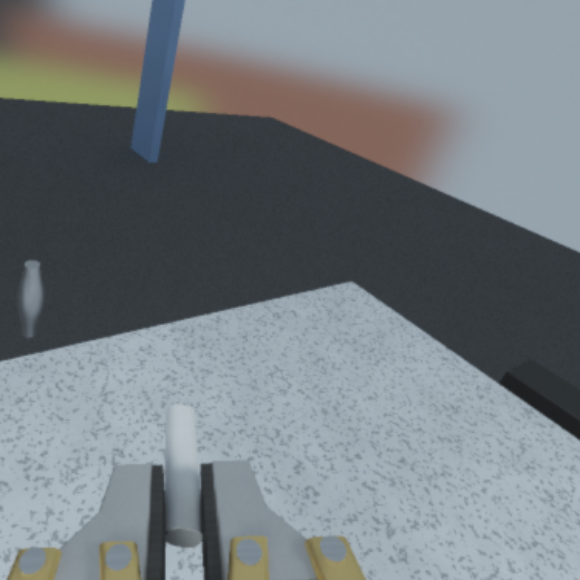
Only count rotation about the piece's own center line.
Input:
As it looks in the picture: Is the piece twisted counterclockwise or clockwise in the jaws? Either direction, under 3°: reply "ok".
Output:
clockwise
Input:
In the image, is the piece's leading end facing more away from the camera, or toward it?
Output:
away
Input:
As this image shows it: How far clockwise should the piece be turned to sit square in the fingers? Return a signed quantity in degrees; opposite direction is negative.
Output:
-19
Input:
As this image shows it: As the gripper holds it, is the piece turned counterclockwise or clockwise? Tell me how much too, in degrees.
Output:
clockwise, 19°
